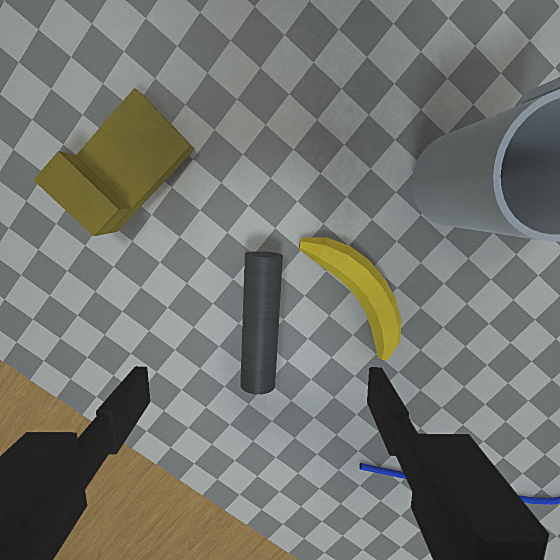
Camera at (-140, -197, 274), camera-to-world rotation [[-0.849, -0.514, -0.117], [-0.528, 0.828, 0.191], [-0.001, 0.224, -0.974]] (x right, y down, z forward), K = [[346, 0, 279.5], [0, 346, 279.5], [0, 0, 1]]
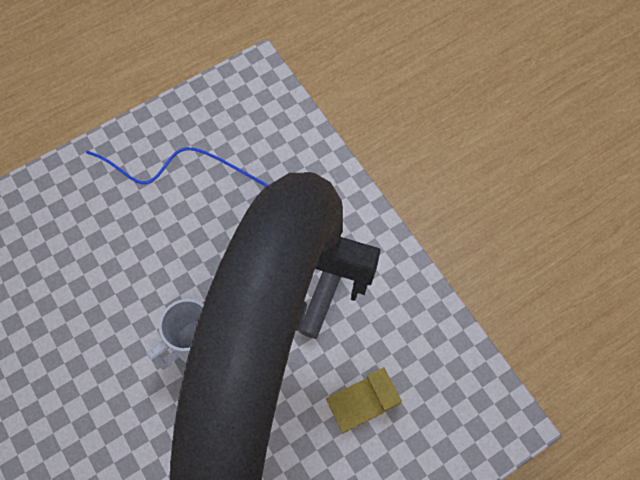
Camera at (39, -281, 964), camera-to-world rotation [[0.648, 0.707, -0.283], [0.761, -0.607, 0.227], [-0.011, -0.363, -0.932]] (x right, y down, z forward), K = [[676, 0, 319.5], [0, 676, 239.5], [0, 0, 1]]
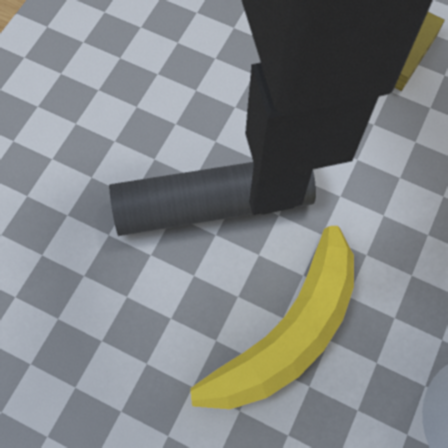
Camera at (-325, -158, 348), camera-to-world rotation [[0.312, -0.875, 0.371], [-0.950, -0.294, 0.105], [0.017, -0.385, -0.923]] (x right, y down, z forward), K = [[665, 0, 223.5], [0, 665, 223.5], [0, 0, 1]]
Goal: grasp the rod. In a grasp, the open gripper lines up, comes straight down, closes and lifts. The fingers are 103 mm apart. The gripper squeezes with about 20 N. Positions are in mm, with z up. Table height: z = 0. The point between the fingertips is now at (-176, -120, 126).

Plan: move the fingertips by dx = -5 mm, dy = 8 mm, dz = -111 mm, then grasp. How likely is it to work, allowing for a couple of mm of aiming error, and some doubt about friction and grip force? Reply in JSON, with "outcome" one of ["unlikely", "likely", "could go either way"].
{"outcome": "likely"}

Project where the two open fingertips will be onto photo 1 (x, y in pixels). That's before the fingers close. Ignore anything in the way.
(202, 322) and (332, 322)

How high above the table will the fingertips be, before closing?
16 mm

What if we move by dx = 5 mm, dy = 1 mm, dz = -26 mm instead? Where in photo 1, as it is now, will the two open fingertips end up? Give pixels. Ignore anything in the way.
(157, 356) and (346, 357)

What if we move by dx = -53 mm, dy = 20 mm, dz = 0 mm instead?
(226, 466) and (432, 467)

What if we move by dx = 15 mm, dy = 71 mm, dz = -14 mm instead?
(74, 458) and (263, 459)

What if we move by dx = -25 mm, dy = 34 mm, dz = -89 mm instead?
(201, 373) and (339, 374)
